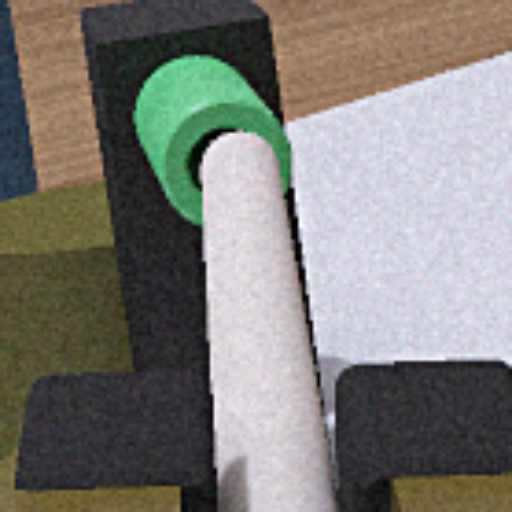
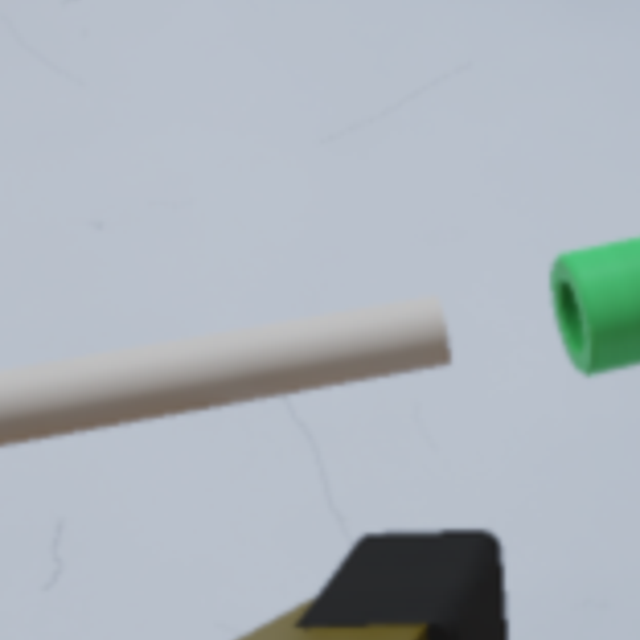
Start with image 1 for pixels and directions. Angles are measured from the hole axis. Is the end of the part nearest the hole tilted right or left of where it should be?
right
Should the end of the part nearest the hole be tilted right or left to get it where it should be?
left
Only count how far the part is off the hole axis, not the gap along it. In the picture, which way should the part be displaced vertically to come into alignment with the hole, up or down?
Down
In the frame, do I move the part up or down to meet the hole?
down
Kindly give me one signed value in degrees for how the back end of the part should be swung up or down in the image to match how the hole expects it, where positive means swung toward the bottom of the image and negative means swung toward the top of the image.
-2°
